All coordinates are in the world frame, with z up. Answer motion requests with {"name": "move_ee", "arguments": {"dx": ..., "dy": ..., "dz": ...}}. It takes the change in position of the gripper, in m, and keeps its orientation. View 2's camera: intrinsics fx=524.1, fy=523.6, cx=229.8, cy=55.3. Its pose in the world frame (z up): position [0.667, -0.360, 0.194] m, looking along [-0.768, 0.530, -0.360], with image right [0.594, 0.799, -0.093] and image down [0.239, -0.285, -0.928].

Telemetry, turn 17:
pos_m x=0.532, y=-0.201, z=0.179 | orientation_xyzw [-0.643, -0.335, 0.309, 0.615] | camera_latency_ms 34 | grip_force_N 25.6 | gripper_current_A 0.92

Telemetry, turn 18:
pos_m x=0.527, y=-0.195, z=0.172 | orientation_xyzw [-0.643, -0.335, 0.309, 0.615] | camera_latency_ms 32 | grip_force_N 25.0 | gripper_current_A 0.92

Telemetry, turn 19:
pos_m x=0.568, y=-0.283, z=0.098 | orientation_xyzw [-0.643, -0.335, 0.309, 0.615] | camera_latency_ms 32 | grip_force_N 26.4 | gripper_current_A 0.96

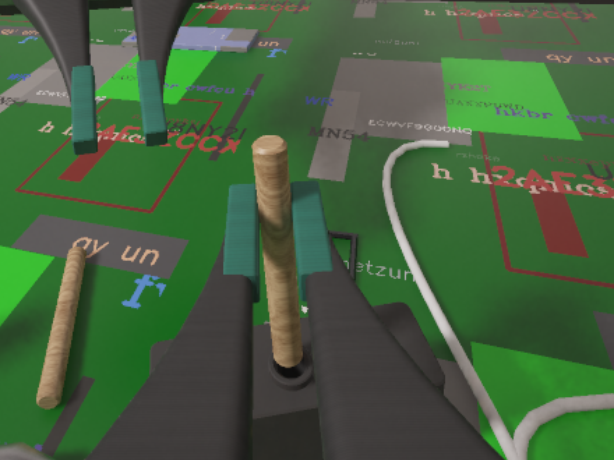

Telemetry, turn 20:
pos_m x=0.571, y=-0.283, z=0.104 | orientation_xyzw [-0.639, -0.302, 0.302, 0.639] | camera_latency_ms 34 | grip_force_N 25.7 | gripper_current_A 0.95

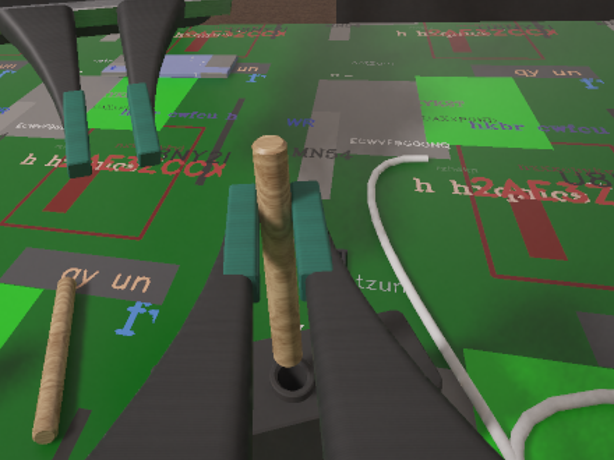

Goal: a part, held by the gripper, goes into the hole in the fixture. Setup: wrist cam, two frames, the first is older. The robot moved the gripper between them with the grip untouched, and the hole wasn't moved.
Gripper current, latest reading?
0.95 A
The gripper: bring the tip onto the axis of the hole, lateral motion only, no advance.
{"name": "move_ee", "arguments": {"dx": 0.001, "dy": 0.000, "dz": 0.000}}
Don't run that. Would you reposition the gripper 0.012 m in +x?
{"name": "move_ee", "arguments": {"dx": 0.012, "dy": 0.000, "dz": 0.000}}
